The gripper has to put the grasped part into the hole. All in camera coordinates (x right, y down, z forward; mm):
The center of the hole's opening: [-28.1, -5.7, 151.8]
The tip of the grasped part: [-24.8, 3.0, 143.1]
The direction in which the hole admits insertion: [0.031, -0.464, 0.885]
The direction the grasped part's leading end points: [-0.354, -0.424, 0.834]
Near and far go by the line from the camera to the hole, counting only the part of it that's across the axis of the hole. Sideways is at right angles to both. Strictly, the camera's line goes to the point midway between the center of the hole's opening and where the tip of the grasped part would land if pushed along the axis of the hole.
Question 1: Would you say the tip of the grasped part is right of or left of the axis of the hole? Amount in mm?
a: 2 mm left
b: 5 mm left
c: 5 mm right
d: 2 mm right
c
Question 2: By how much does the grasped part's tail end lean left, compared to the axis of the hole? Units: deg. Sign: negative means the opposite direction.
-20
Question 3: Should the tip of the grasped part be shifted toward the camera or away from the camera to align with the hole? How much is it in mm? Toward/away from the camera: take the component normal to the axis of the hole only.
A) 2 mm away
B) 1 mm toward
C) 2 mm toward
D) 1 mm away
C
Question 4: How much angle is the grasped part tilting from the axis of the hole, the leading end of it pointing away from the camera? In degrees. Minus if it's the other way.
10
